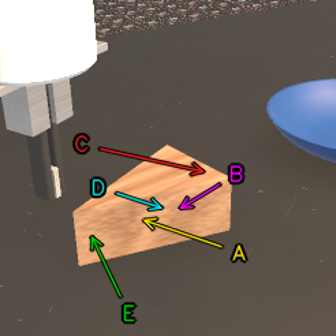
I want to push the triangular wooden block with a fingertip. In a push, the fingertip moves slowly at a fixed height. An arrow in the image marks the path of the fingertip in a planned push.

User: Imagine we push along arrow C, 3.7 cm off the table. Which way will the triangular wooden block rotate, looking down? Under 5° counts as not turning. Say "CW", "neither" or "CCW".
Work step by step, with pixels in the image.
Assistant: The push goes from [100, 148] to [203, 171].
In the image, it goes mostly right.
The center of mass is at [160, 202]. Projected to the push's height, it's at [159, 183].
The push's line passes above the center of mass.
Pushing right, above the center of mass, turns it clockwise.
Answer: CW
